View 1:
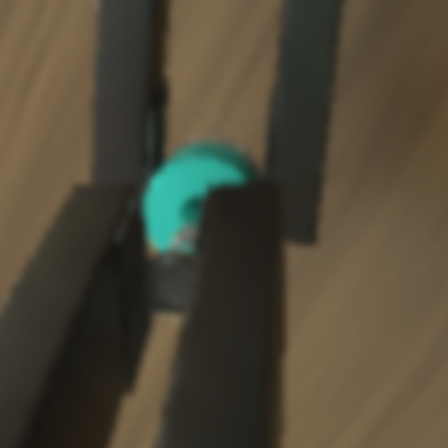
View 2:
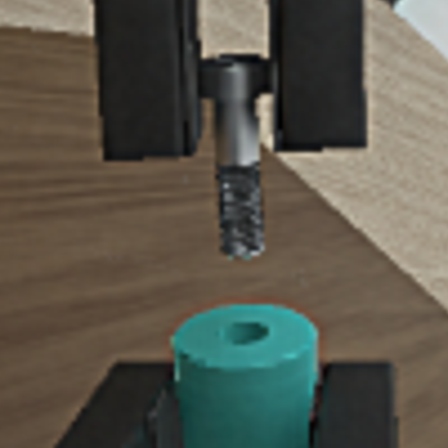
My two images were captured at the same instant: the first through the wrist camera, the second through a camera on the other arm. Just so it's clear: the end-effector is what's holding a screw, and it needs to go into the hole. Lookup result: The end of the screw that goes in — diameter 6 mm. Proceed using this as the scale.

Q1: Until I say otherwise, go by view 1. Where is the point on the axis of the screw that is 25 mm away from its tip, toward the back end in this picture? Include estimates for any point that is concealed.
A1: (173, 288)
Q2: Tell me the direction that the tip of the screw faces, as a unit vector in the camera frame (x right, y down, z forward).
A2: [-0.03, -0.23, 0.97]
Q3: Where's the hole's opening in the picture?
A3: (200, 214)
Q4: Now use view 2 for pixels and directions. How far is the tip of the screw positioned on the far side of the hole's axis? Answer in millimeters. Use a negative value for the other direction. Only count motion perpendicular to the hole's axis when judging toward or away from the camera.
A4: 2
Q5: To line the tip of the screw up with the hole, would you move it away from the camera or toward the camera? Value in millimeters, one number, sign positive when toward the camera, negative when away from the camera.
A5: 2
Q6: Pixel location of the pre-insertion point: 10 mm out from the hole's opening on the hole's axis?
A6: (239, 264)
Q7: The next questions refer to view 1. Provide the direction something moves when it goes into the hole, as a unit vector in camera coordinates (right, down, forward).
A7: [-0.03, -0.23, 0.97]
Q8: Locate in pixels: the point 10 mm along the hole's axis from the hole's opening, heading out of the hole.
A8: (194, 229)
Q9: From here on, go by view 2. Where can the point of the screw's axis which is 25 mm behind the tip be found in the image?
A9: (233, 63)
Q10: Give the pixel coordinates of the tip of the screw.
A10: (242, 249)
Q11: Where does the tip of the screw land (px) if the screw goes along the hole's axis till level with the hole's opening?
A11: (246, 327)
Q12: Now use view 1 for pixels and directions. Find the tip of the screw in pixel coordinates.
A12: (191, 241)
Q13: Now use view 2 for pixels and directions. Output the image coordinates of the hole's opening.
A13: (243, 332)
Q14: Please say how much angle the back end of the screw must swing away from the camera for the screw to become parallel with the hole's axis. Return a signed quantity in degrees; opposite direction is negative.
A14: 0.0
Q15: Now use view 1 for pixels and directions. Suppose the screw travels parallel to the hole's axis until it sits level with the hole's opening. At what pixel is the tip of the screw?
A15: (197, 224)
